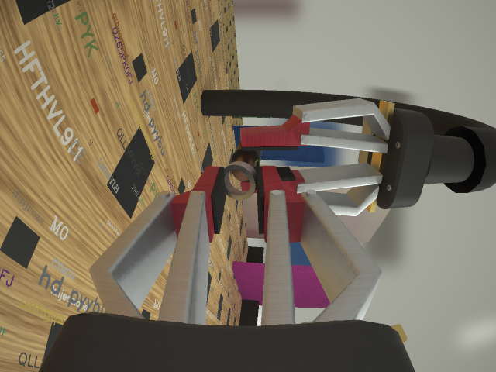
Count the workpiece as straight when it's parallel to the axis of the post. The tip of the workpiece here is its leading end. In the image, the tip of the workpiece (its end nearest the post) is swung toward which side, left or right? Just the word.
right

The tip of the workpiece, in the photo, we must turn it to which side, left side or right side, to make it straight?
left

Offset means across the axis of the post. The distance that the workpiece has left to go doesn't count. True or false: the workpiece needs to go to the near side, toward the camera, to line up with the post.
True

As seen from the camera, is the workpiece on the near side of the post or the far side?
far
